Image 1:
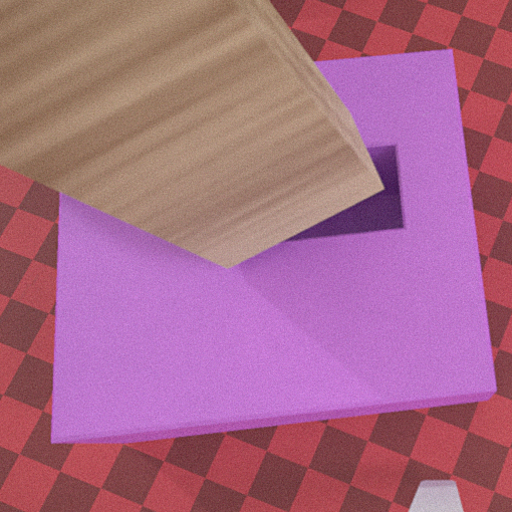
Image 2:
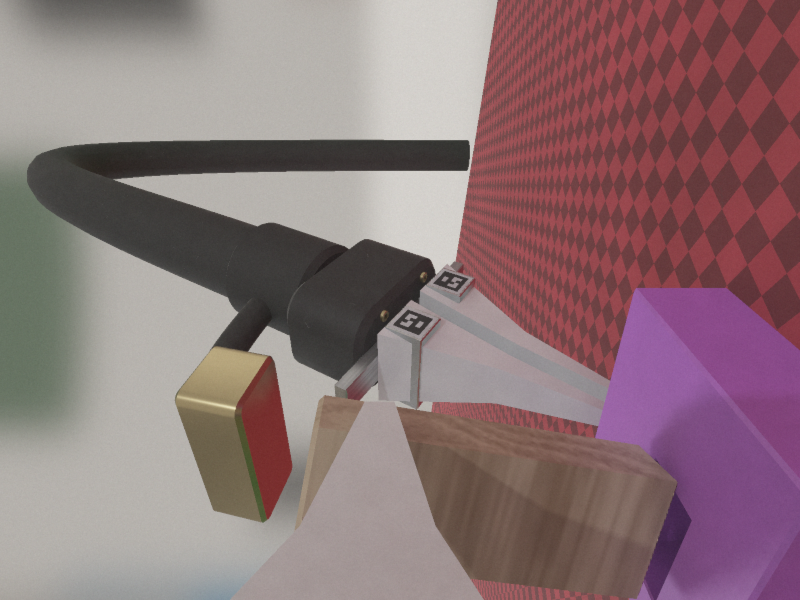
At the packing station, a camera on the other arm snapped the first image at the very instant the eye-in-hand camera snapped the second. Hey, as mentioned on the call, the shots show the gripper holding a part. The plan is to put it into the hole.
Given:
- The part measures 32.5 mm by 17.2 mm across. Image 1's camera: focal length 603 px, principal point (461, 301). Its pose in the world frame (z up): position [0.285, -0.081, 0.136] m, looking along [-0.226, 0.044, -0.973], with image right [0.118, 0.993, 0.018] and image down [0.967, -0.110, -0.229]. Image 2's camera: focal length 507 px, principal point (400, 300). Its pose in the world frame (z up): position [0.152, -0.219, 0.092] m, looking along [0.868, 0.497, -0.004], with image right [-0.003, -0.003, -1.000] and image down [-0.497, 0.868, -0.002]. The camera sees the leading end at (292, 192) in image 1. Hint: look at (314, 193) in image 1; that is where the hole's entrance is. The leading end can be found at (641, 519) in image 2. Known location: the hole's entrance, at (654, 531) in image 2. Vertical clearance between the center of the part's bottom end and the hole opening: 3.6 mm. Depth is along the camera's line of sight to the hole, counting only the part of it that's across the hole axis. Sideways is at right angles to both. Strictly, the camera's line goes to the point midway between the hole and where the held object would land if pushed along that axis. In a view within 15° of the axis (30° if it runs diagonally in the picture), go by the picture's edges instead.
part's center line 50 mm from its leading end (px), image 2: (453, 492)
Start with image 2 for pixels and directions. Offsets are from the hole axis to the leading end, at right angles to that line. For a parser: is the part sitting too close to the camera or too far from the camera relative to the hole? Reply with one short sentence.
It is too close to the camera.
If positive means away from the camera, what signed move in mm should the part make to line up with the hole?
+2 mm
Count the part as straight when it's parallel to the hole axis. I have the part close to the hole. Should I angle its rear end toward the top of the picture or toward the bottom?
Bottom
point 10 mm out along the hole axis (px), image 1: (302, 170)
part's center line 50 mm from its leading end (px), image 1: (79, 16)
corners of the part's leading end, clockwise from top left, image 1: (211, 196), (349, 123), (378, 188), (235, 262)
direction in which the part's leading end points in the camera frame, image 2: [0.98, 0.18, 0.11]
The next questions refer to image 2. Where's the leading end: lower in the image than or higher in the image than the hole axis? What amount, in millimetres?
higher, 3 mm
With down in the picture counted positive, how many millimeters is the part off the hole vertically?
-3 mm
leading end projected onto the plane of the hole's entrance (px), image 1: (297, 200)
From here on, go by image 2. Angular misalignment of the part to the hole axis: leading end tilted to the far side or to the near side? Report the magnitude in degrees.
far side, 10°
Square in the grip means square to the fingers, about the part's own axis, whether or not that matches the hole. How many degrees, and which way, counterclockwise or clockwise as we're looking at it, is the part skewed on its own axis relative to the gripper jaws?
5 degrees counterclockwise
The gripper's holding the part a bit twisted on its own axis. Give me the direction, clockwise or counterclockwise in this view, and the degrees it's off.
Counterclockwise, 5°
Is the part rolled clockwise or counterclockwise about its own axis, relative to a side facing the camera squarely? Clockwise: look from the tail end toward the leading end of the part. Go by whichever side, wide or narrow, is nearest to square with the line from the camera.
clockwise
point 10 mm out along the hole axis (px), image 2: (615, 531)
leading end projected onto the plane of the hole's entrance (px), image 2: (656, 519)
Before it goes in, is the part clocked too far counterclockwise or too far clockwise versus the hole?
counterclockwise
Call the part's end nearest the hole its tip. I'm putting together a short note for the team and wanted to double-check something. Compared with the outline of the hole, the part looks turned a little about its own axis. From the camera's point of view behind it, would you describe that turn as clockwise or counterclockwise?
Counterclockwise
